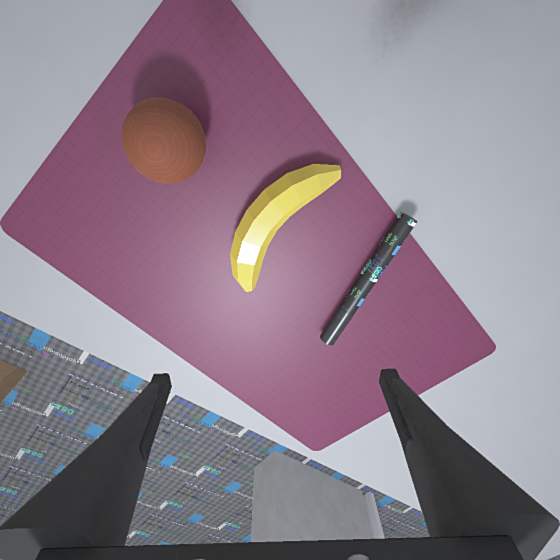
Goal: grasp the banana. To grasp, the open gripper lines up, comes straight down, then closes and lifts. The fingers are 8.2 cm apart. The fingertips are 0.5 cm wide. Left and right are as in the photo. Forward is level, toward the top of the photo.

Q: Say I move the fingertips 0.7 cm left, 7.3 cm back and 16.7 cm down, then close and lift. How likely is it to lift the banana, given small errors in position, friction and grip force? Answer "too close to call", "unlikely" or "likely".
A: unlikely
